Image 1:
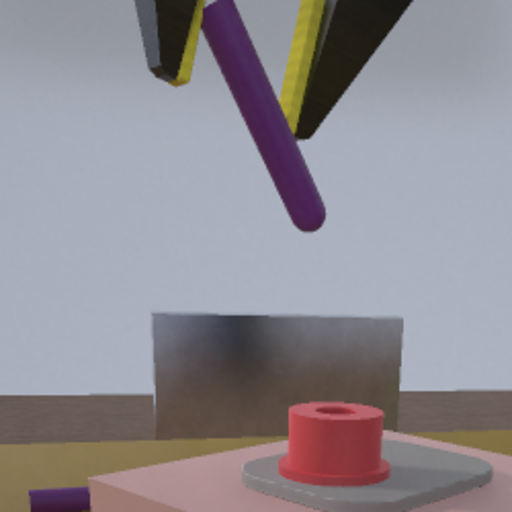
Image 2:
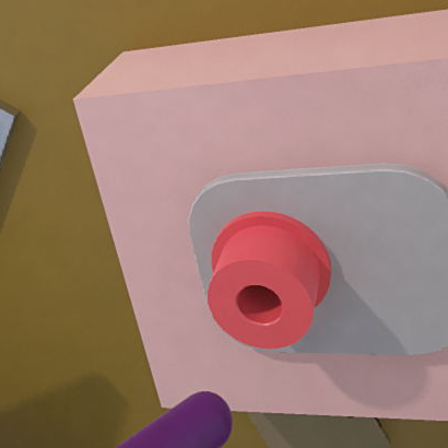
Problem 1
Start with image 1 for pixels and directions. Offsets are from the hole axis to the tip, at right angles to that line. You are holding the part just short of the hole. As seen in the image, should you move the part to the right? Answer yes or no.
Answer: Yes

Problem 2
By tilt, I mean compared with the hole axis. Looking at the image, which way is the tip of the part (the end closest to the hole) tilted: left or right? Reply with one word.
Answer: right

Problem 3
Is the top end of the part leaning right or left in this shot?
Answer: Left.

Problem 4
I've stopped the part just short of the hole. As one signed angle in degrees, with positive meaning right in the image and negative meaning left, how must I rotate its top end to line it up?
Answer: 27°

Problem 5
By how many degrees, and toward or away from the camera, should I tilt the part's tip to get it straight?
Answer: 17 degrees, toward the camera.

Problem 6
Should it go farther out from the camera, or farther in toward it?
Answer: Farther in toward the camera, 9.7 mm.
